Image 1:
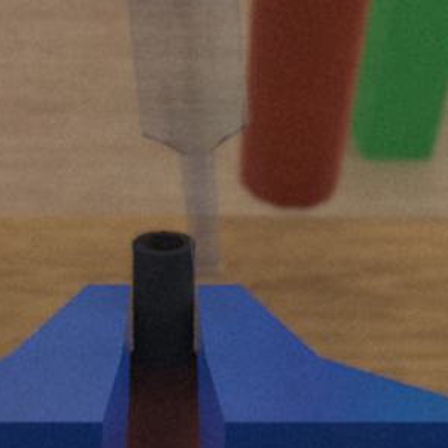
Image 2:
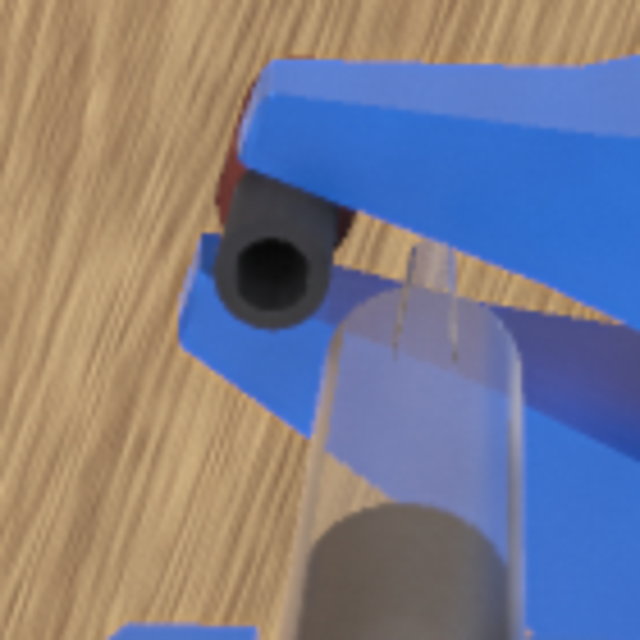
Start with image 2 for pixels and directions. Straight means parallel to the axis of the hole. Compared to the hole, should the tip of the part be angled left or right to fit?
Left.

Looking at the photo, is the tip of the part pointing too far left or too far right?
It's pointing too far right.

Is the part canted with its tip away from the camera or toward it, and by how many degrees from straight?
Tip toward the camera, 5.4°

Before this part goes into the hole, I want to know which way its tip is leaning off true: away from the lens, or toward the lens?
Toward the lens

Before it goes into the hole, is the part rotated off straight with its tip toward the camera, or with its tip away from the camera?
It's rotated with its tip toward the camera.

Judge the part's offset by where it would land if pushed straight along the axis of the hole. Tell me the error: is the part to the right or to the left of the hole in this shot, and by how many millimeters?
To the right, 12 millimeters

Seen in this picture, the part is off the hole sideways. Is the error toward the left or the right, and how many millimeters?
Toward the right, 12 mm

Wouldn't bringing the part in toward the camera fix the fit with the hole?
No

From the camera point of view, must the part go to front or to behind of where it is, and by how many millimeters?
To behind, 3 mm
